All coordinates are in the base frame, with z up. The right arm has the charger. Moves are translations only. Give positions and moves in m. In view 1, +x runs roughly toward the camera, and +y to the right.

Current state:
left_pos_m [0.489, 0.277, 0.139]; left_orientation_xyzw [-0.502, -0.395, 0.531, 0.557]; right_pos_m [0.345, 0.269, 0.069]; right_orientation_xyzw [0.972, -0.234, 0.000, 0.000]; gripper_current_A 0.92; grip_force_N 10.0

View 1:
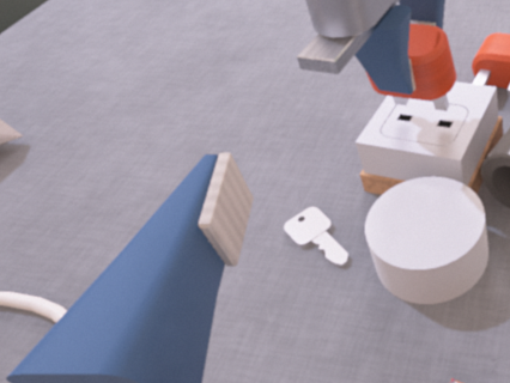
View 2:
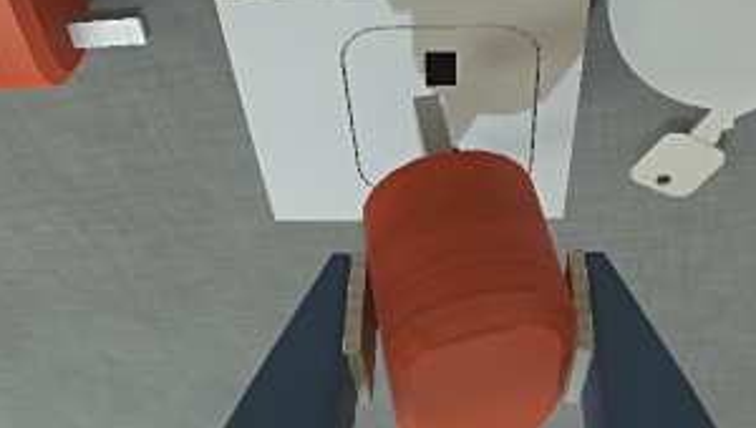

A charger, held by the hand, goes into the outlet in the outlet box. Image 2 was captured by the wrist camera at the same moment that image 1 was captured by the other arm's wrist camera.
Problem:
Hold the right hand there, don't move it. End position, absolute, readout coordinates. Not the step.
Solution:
[0.345, 0.269, 0.069]
